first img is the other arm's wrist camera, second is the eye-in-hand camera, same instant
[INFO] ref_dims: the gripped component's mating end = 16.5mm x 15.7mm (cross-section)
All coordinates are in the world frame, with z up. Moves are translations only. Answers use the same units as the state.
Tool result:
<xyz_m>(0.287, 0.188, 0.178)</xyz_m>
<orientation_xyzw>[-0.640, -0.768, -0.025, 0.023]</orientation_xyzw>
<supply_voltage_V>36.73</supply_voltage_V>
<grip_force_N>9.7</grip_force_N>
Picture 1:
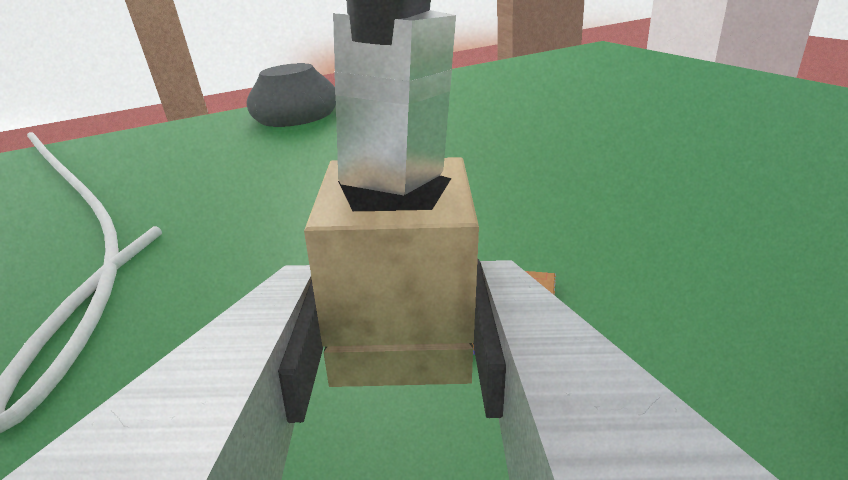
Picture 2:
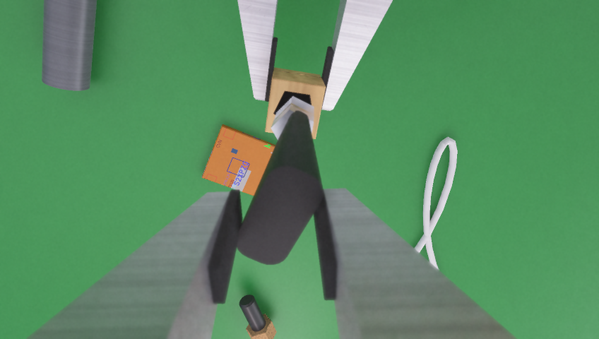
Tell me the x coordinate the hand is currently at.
0.287

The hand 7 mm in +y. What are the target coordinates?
(0.287, 0.195, 0.178)
